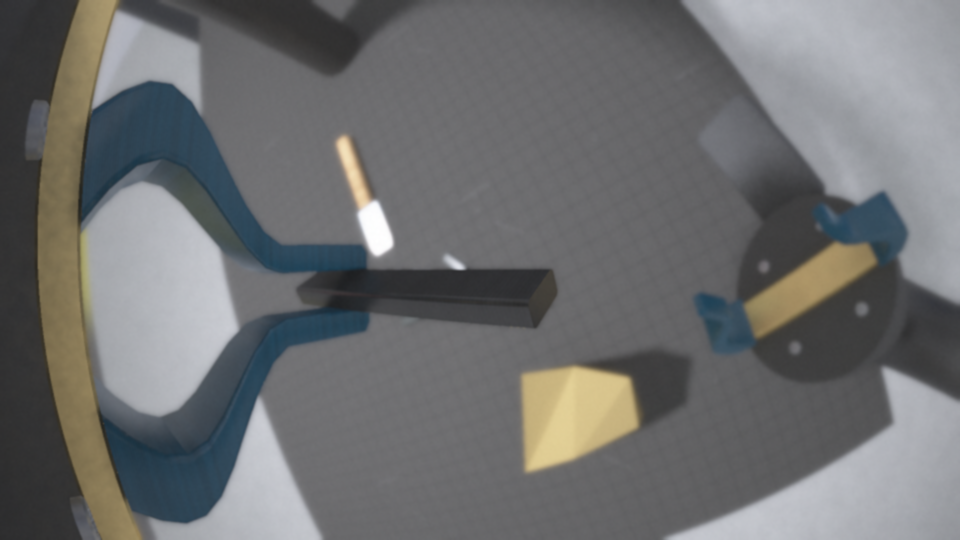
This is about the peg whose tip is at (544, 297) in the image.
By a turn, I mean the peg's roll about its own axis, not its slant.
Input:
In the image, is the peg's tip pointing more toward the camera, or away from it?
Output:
toward

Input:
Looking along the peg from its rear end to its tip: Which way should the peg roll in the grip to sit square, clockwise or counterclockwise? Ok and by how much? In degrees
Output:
counterclockwise, 27 degrees

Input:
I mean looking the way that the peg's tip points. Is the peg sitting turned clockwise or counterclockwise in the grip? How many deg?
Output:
clockwise, 27 degrees

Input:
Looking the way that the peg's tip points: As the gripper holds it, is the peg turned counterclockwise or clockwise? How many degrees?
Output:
clockwise, 27 degrees
